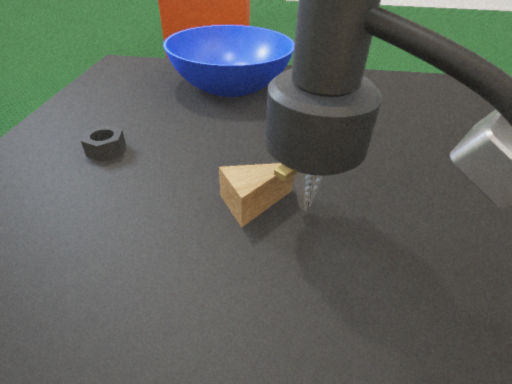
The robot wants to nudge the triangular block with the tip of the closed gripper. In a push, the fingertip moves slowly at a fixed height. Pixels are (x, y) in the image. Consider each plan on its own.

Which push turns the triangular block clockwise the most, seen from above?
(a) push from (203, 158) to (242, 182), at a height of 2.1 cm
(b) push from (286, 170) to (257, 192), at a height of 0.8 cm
(b)

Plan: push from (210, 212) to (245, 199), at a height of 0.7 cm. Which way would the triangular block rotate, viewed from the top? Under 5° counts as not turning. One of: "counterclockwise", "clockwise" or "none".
none

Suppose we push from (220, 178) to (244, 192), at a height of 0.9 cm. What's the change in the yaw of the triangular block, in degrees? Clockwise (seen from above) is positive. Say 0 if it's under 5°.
-19
